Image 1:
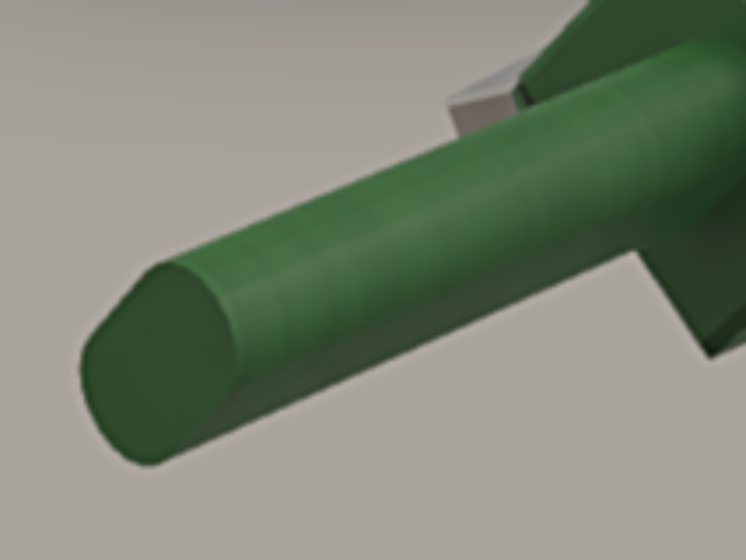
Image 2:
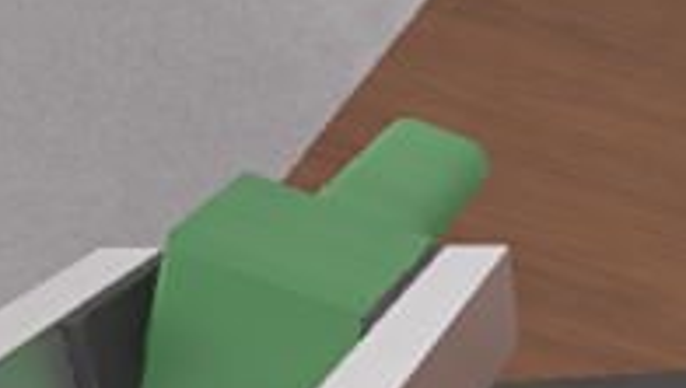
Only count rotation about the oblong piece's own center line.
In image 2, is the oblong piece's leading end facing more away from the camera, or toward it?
away
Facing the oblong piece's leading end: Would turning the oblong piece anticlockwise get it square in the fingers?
no
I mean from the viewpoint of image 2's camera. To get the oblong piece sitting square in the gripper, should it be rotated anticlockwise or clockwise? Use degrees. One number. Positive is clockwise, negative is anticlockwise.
-23
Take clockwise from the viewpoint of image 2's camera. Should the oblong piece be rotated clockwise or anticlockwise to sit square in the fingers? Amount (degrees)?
anticlockwise, 23°
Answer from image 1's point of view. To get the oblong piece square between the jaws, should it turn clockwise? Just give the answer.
yes
